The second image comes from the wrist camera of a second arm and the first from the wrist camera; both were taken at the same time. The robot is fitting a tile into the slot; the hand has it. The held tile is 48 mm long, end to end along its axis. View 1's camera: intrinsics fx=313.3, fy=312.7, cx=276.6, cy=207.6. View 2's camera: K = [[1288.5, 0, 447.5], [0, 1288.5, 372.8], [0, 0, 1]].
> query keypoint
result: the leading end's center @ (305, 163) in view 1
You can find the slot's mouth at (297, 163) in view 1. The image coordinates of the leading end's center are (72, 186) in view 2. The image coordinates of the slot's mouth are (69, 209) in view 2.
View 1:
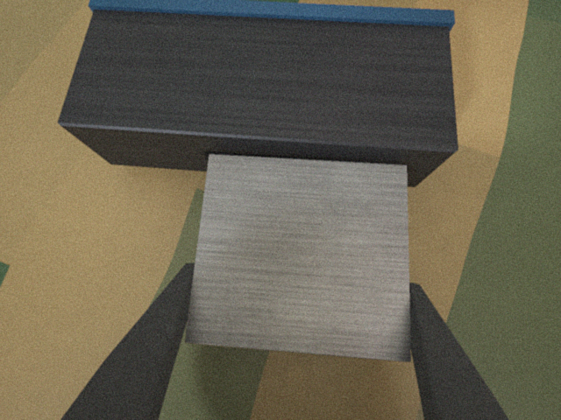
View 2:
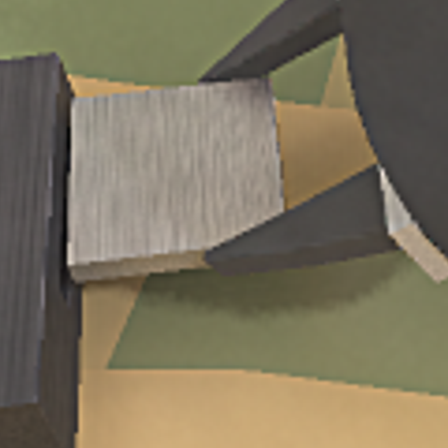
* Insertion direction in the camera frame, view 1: [0.09, -0.96, 0.28]
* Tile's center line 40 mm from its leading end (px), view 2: (246, 166)
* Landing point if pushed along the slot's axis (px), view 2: (63, 187)
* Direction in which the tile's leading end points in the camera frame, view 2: [-0.99, 0.13, -0.08]
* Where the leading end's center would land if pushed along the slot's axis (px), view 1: (306, 156)
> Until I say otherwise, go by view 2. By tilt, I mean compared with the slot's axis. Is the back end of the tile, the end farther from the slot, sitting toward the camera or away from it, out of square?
Away from it
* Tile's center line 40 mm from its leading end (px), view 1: (297, 315)
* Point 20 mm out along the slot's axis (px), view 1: (292, 230)
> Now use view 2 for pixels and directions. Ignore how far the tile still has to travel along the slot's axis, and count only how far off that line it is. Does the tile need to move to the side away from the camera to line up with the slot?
Yes
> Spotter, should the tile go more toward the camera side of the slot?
No
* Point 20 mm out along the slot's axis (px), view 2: (155, 197)
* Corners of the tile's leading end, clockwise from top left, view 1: (209, 153), (406, 164), (398, 172), (214, 161)
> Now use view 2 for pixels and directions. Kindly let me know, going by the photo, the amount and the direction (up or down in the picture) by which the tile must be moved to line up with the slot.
Down, 5.1 mm
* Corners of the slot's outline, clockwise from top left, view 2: (69, 118), (78, 139), (70, 308), (60, 289)
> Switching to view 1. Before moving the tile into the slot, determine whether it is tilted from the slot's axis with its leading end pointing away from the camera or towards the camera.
Towards
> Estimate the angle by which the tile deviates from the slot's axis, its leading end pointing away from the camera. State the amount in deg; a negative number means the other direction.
-3.1
